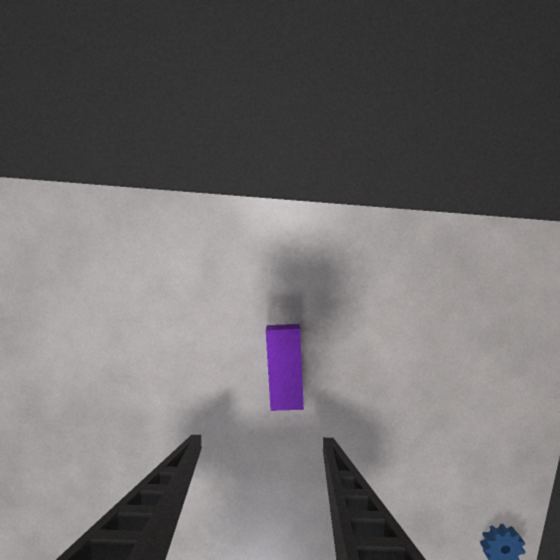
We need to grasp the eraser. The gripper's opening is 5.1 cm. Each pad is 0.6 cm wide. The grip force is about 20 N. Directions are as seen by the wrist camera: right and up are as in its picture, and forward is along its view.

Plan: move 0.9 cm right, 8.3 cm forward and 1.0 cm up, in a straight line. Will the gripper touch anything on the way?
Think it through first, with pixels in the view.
Path of the gripper's tip: (262, 442) to (282, 370)
Height above the table: 9.0 cm to 0.6 cm
Nothing is in the way.
Answer: No
